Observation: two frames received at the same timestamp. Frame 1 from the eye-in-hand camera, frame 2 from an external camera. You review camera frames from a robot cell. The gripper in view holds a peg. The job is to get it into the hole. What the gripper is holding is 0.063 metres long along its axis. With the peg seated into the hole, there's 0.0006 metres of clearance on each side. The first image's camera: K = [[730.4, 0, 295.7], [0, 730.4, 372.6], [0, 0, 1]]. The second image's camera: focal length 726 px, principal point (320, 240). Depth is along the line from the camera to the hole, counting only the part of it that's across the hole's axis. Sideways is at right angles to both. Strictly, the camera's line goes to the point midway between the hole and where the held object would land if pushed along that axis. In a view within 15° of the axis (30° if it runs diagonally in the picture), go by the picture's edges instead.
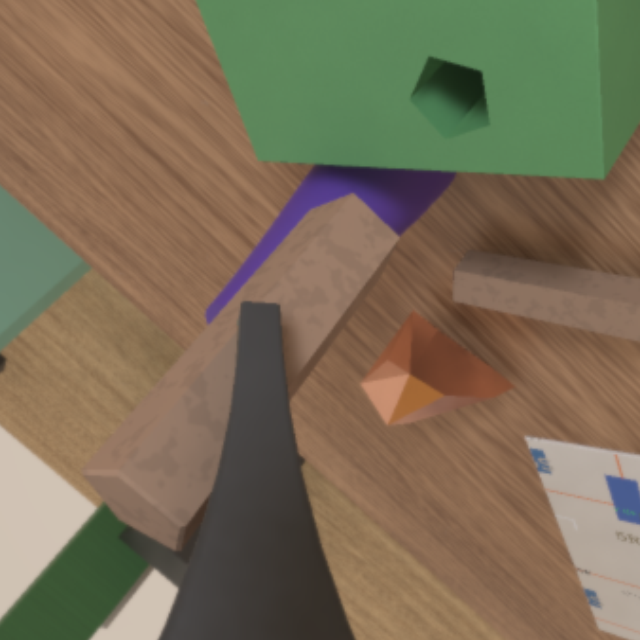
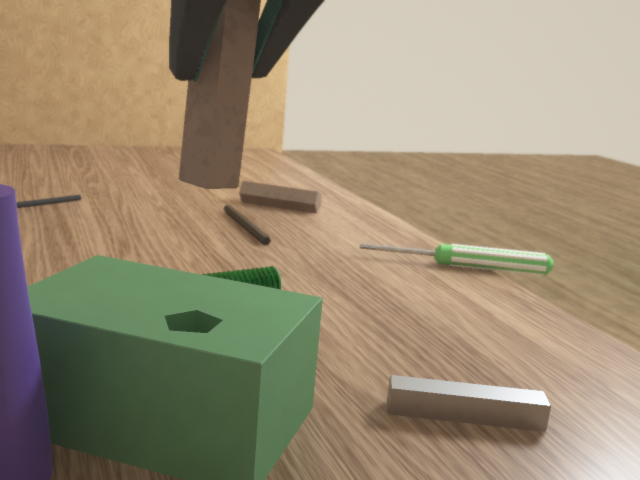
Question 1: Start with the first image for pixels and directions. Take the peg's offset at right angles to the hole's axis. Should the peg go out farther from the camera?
Yes

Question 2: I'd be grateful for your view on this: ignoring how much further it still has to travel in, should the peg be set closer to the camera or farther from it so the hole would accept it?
farther
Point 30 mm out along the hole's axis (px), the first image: (379, 179)
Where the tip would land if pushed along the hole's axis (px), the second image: (203, 324)
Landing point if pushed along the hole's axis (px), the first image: (469, 101)
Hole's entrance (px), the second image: (192, 321)
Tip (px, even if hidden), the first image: (355, 234)

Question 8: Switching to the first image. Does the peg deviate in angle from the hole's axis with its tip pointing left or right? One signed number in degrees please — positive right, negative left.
-1

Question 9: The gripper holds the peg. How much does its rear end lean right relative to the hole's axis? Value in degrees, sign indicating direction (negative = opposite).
1
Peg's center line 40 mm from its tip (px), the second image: (224, 45)

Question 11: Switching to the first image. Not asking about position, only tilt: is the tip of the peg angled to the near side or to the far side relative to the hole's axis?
Far side

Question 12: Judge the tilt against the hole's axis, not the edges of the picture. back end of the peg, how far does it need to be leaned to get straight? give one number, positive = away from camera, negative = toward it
+3°
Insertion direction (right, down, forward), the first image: [0.55, -0.69, 0.47]
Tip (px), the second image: (209, 182)
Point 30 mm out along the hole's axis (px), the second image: (195, 231)
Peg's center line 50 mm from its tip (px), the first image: (191, 439)
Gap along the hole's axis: 46.0 mm
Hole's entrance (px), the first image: (450, 99)
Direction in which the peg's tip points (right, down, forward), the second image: [-0.15, 0.95, 0.27]

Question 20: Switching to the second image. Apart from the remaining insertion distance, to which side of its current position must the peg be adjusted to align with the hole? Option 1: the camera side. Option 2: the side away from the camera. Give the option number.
2
